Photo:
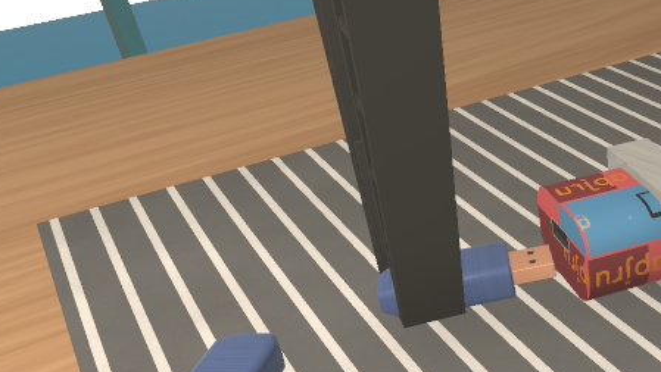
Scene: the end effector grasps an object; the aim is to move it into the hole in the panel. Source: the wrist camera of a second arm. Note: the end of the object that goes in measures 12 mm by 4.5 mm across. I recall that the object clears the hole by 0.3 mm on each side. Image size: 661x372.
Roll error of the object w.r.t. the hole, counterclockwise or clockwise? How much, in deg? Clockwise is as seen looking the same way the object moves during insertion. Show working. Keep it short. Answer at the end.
Across its tip, its midline runs from [551, 253] to [553, 267]
Matched to the hole, that would run from [551, 253] to [553, 266]
So it's rolled about 2° counterclockwise
Answer: counterclockwise, 2°

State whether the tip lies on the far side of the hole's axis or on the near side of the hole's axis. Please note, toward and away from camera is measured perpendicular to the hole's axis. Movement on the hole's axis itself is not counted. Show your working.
Tip at [552, 260], hole at [560, 234]
Gap along the axis ≈ 6.5 mm
Pushed straight in, it lands at [573, 254]
Its miss has a component of 8.0 px to the near side
Scale that way ≈ 0.98 px/mm
Offset = 8.0 / 0.98 = 8.2 mm
Answer: near side

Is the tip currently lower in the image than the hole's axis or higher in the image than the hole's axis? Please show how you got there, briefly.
Tip at [552, 260], hole at [560, 234]
Gap along the axis ≈ 6.5 mm
Pushed straight in, it lands at [573, 254]
Its miss has a component of 22.4 px toward the bottom of the picture
Scale that way ≈ 3.48 px/mm
Offset = 22.4 / 3.48 = 6.4 mm
Answer: lower

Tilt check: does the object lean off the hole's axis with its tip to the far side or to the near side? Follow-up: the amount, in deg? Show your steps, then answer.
If it were straight, the object would be seen about 75° from end-on
It's seen about 88° from end-on
Its back end leans 88 - 75 = 13° to the far side, so its tip points to the near side
Answer: near side, 13°

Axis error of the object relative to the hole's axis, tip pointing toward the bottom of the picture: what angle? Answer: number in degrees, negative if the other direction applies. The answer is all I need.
+4

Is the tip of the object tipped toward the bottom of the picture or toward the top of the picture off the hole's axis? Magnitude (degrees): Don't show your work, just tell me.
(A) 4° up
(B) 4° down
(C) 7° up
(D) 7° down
B

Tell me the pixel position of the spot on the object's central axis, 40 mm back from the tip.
[412, 287]

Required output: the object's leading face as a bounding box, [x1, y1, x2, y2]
[548, 243, 556, 277]

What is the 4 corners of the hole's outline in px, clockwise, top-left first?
[551, 218], [567, 236], [569, 251], [553, 233]

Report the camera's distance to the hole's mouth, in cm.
25.7 cm

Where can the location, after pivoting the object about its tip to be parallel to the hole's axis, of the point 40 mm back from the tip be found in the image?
[414, 297]
